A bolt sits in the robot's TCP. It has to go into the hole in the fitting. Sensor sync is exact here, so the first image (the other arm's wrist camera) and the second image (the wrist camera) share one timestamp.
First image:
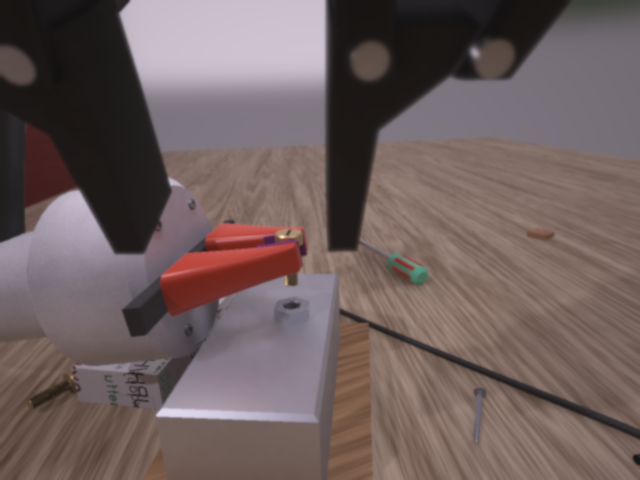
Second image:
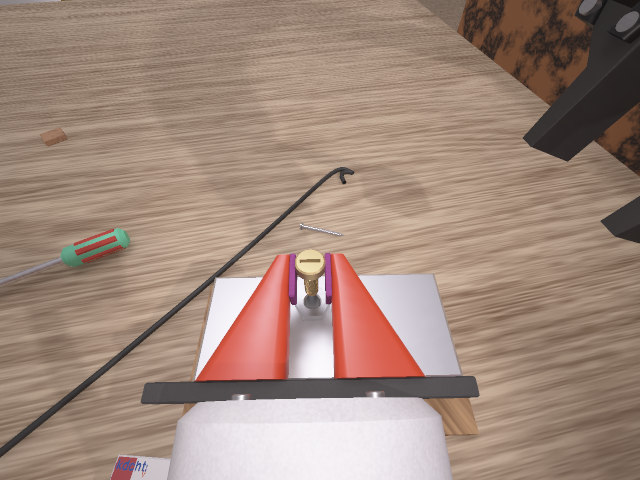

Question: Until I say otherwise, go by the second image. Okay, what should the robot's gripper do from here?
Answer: It's lined up and straight, so slide it straight in.
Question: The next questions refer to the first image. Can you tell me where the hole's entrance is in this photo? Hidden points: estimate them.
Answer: (291, 304)
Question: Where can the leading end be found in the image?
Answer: (291, 284)
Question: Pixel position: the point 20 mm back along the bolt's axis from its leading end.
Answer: (289, 239)
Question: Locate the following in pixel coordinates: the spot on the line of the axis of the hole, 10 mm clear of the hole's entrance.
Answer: (290, 283)
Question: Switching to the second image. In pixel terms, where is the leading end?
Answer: (311, 290)
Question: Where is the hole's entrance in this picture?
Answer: (312, 301)
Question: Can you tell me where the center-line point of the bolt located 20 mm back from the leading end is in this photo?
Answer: (310, 265)
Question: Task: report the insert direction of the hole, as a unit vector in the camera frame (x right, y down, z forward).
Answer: [0.01, 0.60, 0.80]
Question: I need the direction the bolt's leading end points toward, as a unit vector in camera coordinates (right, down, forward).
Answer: [0.01, 0.61, 0.80]
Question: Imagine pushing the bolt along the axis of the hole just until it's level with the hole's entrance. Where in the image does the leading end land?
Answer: (312, 300)
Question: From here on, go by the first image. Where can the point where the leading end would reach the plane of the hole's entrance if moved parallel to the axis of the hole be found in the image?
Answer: (292, 304)
